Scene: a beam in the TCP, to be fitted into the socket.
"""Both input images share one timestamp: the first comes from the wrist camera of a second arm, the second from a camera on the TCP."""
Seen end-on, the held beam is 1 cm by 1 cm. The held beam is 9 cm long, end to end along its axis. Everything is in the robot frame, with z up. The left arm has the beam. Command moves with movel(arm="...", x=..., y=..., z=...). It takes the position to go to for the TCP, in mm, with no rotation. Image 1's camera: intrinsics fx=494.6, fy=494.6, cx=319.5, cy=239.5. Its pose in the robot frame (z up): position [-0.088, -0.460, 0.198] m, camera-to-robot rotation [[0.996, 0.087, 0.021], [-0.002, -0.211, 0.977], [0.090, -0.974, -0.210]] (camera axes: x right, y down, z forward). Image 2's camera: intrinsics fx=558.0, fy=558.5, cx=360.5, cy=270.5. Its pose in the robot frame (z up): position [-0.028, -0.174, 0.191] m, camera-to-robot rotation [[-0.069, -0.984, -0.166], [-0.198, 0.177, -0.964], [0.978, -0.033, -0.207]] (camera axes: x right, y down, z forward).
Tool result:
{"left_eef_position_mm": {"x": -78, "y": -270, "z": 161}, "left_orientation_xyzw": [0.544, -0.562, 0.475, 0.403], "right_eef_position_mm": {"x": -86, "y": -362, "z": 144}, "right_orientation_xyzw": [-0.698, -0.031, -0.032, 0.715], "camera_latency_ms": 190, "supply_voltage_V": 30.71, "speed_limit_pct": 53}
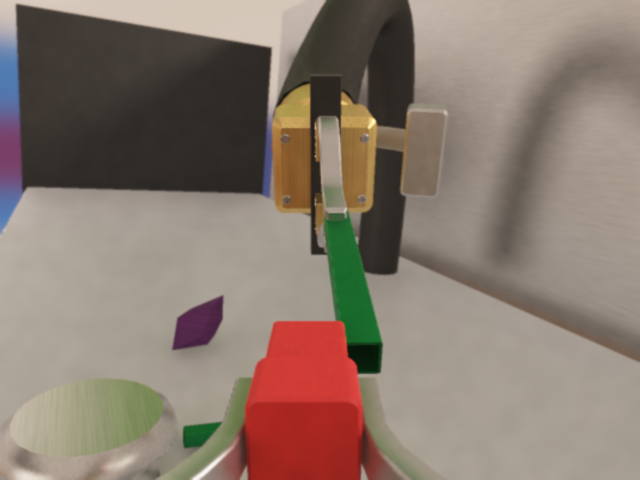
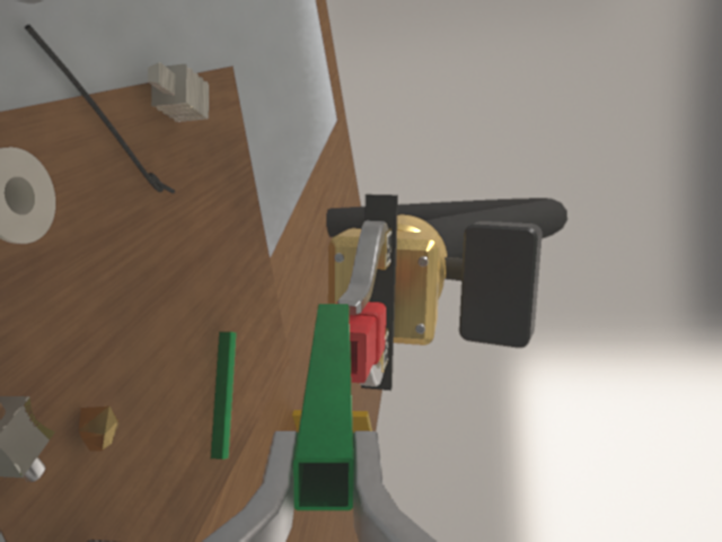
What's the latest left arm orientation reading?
[0.544, -0.562, 0.475, 0.403]
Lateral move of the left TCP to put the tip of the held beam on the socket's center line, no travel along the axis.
movel(arm="left", x=-92, y=-270, z=162)
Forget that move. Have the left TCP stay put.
movel(arm="left", x=-78, y=-270, z=161)
